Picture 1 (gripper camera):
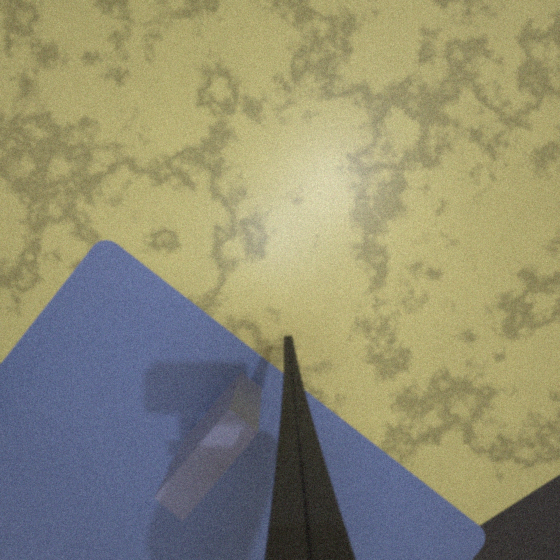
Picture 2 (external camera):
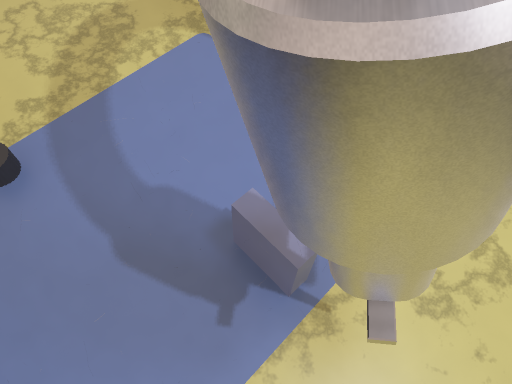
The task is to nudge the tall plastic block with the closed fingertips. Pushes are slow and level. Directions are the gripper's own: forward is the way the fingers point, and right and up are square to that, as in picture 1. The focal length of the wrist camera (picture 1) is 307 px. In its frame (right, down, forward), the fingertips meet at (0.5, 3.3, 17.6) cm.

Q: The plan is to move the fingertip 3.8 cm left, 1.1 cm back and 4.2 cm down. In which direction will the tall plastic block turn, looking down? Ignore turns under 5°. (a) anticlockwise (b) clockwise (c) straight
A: a

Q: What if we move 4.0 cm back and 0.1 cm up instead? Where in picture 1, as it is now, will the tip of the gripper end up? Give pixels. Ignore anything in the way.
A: (291, 377)

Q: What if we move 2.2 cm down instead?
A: (286, 371)

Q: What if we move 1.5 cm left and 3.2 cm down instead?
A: (260, 385)
